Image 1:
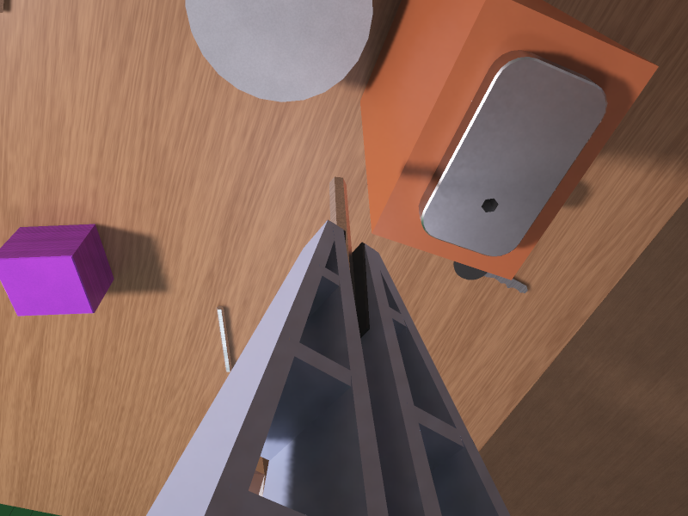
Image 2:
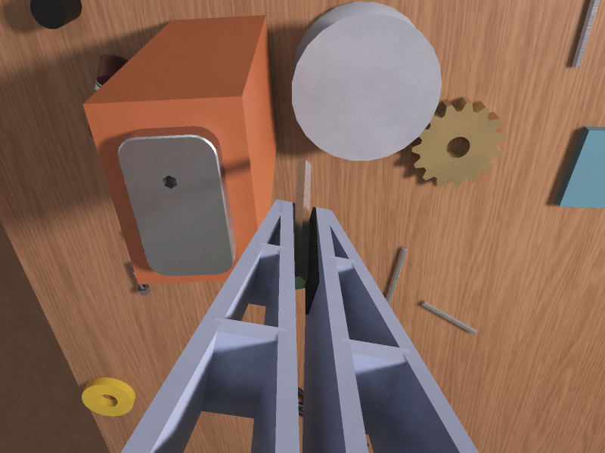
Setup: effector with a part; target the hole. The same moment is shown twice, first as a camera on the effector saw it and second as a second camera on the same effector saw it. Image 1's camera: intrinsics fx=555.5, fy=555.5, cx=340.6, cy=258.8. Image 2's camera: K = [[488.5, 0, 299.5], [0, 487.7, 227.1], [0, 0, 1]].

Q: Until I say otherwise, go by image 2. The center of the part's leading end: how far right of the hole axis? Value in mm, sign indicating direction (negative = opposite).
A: 39

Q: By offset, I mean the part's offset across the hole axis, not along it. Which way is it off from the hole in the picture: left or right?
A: Right

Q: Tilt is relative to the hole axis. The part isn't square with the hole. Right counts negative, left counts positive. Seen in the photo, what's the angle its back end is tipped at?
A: 2°

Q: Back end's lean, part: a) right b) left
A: b

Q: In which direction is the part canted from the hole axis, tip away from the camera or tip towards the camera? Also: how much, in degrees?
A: towards, 1 deg

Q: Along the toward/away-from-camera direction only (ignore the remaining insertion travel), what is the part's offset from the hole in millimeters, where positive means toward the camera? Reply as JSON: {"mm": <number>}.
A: {"mm": 20}

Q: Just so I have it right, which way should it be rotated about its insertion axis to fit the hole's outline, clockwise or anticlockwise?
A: Anticlockwise
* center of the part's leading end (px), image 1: (337, 183)
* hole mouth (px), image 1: (489, 205)
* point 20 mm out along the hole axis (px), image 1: (507, 243)
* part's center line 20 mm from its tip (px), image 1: (339, 222)
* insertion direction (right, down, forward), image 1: [0.00, -0.56, 0.83]
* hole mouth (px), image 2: (169, 182)
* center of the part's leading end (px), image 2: (304, 165)
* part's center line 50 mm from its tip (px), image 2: (298, 270)
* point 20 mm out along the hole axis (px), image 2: (154, 215)
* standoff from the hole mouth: 6 mm
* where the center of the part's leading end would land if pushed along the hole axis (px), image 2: (303, 157)
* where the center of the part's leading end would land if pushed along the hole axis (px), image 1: (337, 174)
